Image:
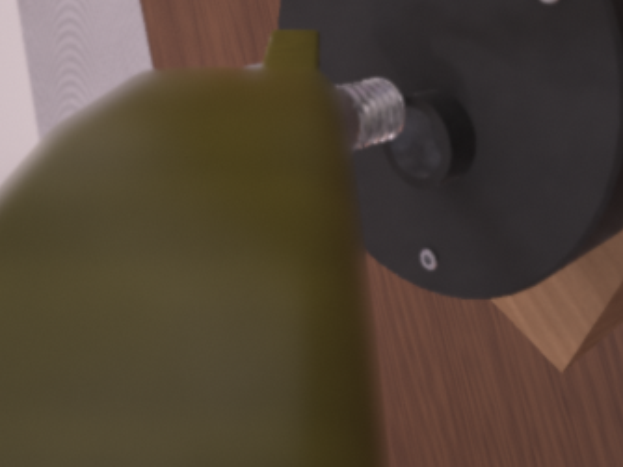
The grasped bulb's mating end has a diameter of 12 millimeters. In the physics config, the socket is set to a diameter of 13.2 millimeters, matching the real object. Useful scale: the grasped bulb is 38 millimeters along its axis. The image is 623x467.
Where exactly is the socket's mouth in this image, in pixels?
(413,142)
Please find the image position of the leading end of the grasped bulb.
(384,108)
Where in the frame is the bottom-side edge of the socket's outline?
(423,177)
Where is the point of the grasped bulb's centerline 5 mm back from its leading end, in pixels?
(365,112)
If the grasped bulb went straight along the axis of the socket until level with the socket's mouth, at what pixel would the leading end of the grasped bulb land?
(391,106)
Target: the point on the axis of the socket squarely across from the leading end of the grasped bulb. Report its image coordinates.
(406,144)
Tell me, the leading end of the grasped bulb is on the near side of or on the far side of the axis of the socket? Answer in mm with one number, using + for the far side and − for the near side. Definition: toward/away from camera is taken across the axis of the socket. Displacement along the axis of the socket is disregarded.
3.1
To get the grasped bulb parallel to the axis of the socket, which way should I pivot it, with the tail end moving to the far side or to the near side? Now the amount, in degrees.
0°
